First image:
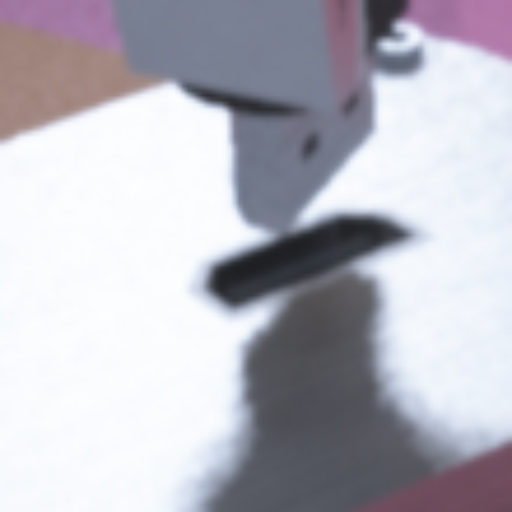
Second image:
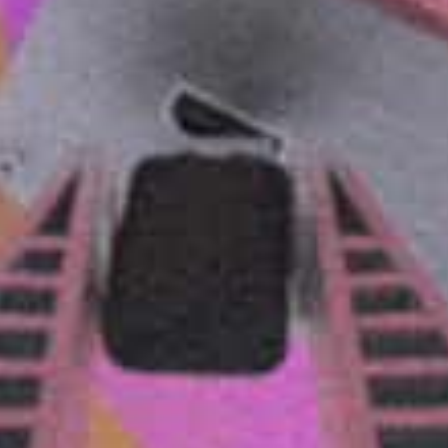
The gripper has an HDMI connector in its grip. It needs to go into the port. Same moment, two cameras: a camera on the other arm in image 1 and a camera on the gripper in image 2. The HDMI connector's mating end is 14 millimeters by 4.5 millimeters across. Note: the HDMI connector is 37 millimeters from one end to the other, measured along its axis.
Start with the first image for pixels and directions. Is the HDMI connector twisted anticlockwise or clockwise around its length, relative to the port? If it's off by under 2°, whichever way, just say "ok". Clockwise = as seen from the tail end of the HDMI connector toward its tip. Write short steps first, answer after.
Across its tip, its midline runs from [266, 172] to [332, 185]
Matched to the port, that would run from [276, 165] to [322, 192]
So it's rolled about 27° anticlockwise
=> anticlockwise

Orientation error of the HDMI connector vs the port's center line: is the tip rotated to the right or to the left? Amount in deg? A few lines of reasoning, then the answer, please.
Tip at [299, 179]
10 mm back along its center line: [293, 34]
If it were straight, that would be at [301, 35]
The difference has a component of 7.9 px to the left
At about 16.59 px/mm, that's 7.9 / 16.59 = 0.5 mm
Its tail end leans asin(0.5 / 10) = 3° that way, so its tip points to the right
=> right, 3°

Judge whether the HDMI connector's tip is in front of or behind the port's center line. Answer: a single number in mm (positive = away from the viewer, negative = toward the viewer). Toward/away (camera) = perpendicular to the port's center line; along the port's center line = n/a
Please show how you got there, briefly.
The first image: tip at [299, 179], port at [300, 256]
The second image: tip at [214, 153], port at [223, 131]
Let g be the gap along the axis, d the offset away from the first image's camera, and s the offset to the right in the first image
s ≈ -0.2 mm
In the first image it looks 4.8 mm out along the axis: 0.85 g + 0.52 d = 4.8
In the second image it looks -0.8 mm across the axis (right is positive): -0.87 d - 0.49 s = -0.8
Solving: g = 5.0 mm, d = 1.0 mm
=> 1.0
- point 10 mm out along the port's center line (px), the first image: [302, 115]
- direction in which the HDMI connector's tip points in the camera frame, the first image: [0.00, 0.85, 0.52]
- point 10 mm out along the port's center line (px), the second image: [219, 167]
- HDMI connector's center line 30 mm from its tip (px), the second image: [199, 293]
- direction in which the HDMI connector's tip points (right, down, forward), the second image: [0.06, -0.40, 0.92]
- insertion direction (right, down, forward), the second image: [0.06, -0.35, 0.93]
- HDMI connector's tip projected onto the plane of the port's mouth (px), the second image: [216, 136]
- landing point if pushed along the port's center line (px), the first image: [298, 247]

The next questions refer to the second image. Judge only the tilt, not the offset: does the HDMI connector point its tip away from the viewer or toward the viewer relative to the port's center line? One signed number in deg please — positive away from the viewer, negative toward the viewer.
-3

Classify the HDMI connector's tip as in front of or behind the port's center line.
behind
